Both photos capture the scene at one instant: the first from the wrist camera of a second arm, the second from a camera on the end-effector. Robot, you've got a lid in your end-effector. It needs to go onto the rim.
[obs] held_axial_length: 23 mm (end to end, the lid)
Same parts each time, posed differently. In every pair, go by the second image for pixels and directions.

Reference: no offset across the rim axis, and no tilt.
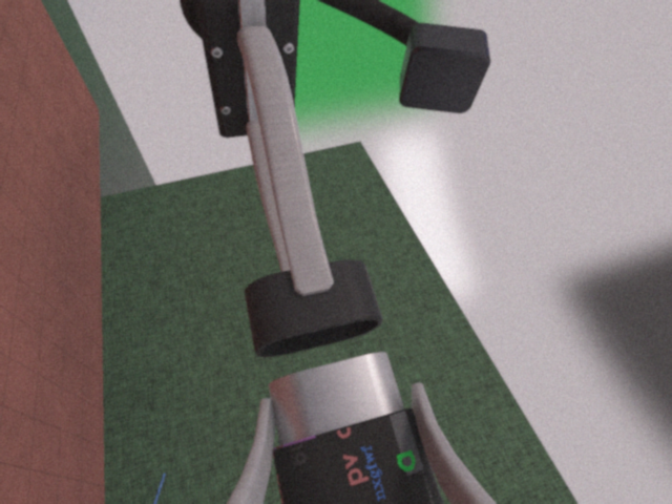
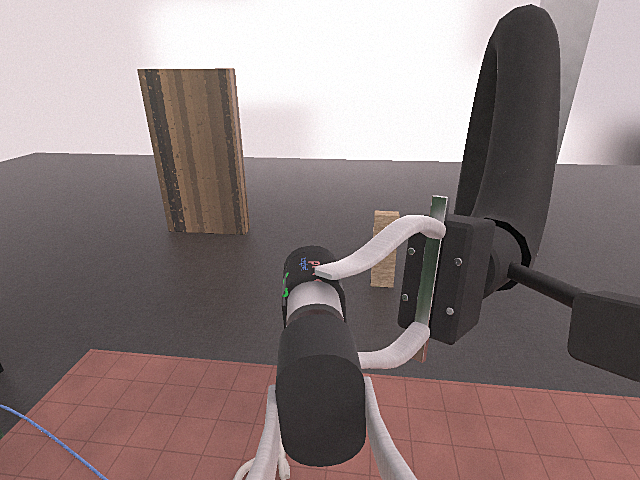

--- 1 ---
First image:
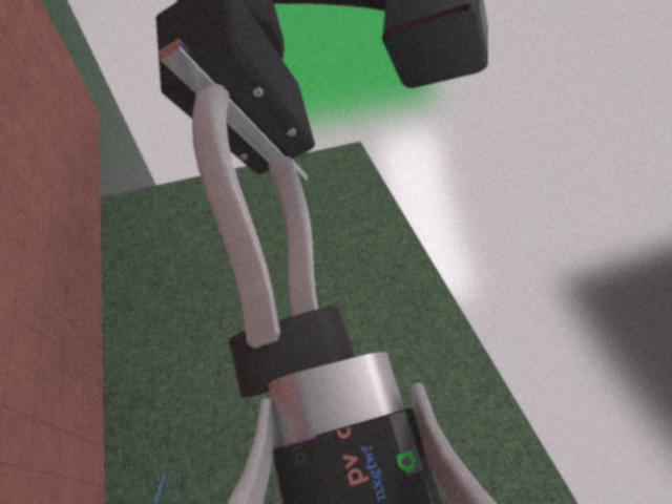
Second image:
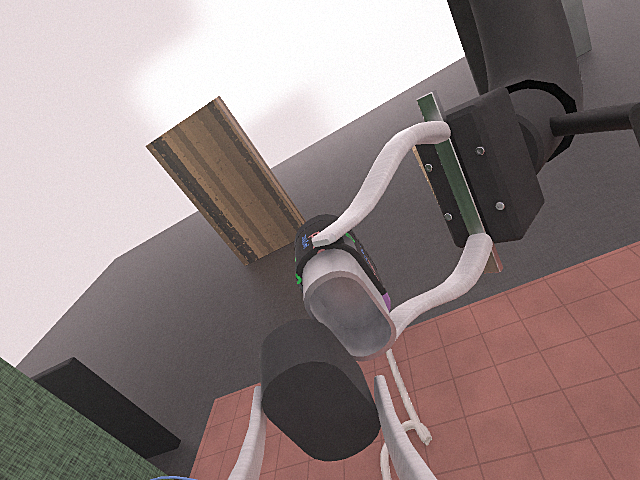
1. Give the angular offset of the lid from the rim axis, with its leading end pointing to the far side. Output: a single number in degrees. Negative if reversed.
-1

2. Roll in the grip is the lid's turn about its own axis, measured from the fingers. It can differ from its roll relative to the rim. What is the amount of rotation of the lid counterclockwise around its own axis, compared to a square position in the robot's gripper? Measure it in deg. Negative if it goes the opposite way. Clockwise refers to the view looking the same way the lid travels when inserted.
29

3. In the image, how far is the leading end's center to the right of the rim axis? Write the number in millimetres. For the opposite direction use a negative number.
-17

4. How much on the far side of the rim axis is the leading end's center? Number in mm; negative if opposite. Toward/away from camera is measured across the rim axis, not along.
17
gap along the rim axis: 2 mm

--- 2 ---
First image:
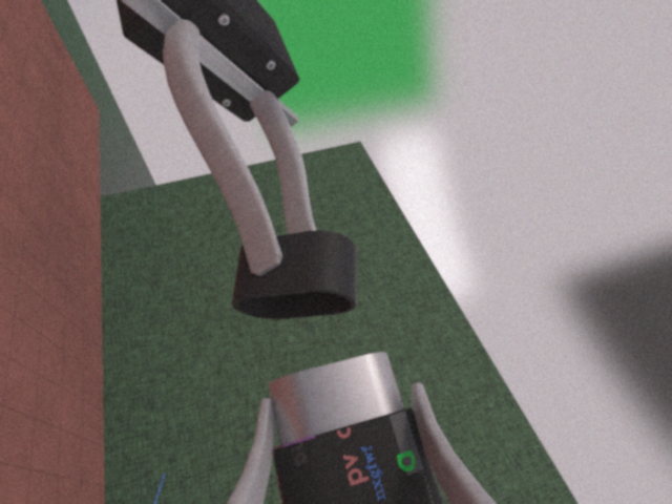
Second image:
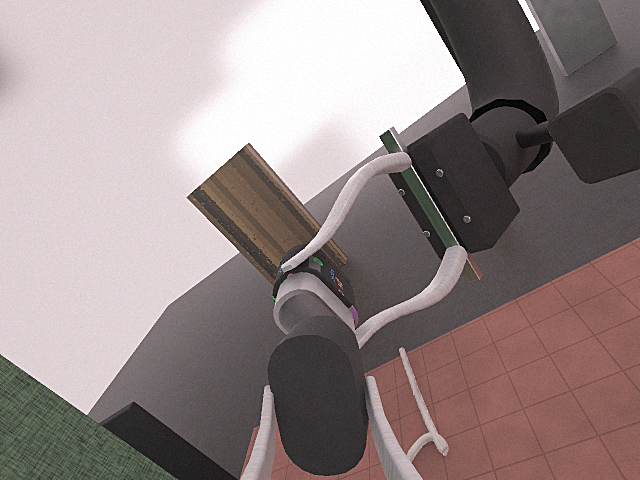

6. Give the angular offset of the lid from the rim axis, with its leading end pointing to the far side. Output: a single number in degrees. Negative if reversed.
13

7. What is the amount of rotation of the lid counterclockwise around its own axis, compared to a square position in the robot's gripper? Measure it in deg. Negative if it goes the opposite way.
7

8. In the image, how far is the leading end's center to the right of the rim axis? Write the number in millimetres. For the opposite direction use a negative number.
5

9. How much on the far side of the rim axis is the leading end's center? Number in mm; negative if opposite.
5
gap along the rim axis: 25 mm

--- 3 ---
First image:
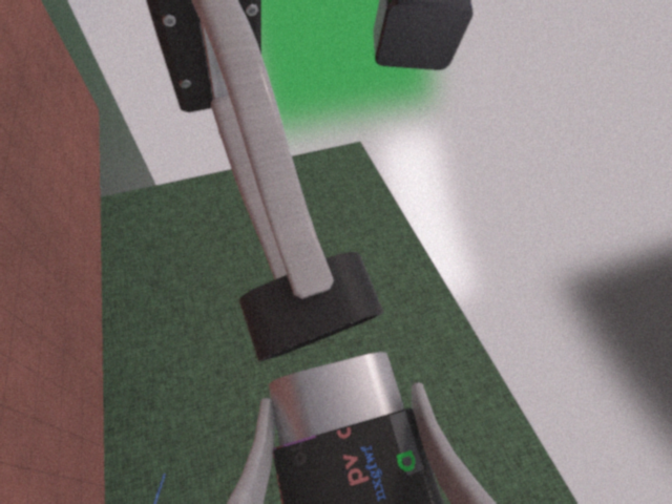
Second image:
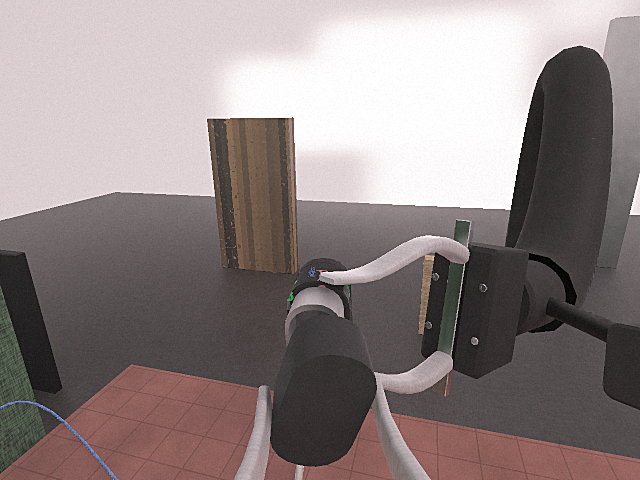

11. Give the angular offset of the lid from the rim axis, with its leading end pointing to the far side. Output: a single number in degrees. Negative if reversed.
-5

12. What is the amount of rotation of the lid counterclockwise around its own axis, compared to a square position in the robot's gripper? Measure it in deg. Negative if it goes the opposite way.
-22

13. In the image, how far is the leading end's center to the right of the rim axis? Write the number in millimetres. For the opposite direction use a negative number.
2

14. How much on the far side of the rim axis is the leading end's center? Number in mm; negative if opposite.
-1
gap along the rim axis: 11 mm

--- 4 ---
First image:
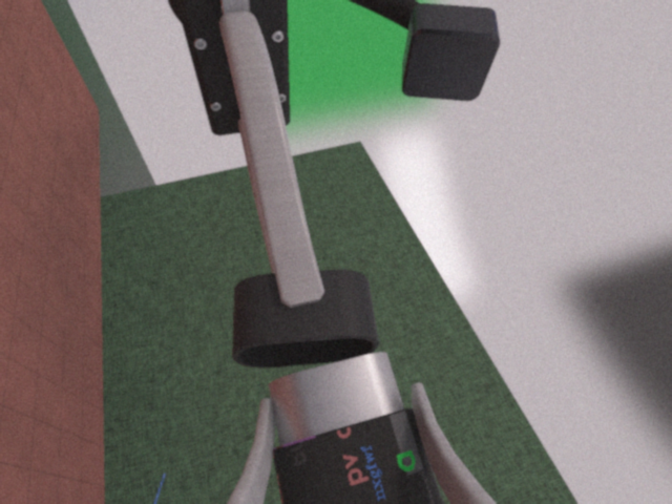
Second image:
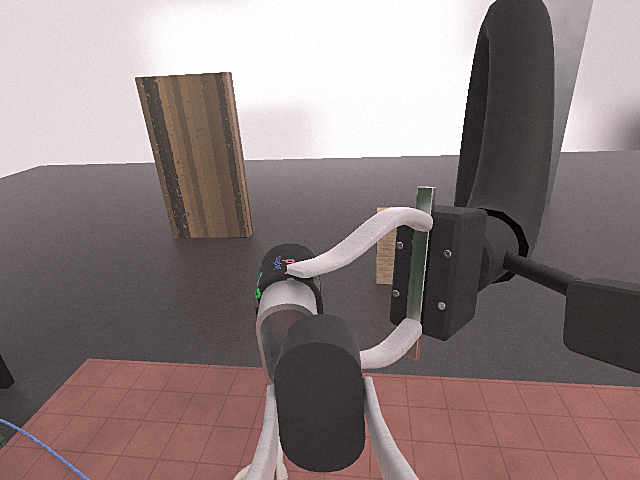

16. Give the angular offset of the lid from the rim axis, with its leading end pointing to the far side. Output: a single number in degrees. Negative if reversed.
9

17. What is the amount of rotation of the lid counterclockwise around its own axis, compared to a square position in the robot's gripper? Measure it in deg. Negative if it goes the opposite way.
0

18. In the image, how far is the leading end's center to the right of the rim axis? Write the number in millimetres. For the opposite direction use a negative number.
12

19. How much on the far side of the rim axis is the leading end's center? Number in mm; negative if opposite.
6
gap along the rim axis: 5 mm

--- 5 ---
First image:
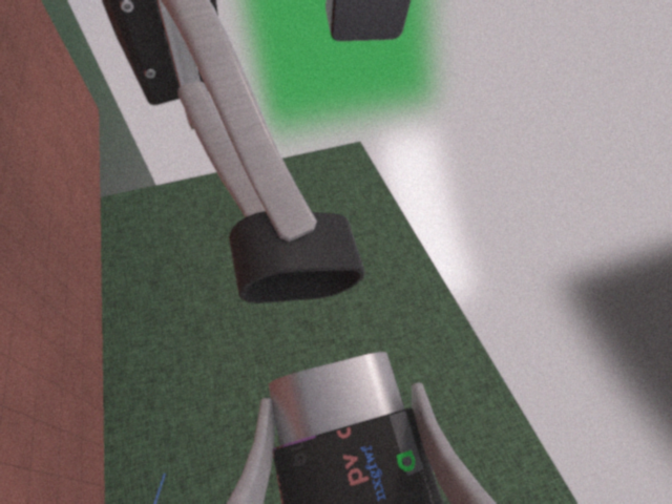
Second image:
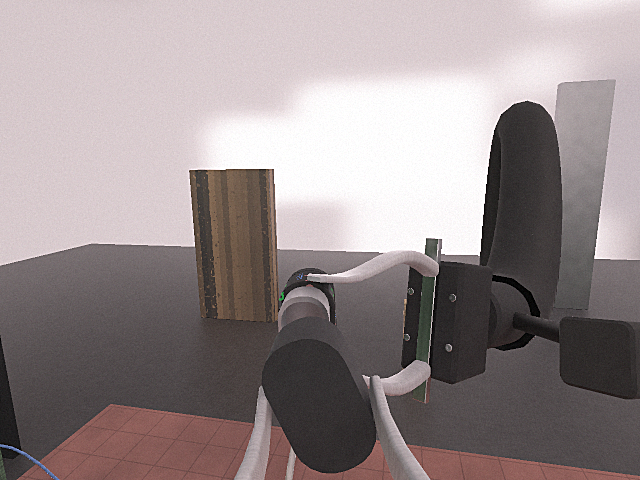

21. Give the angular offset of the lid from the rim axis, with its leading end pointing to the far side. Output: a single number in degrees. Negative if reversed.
0

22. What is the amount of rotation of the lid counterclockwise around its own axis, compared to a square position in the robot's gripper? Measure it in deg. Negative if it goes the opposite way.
21

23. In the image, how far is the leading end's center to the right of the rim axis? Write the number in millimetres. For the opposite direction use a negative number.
9

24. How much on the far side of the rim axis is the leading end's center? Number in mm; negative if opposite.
1
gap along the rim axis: 29 mm
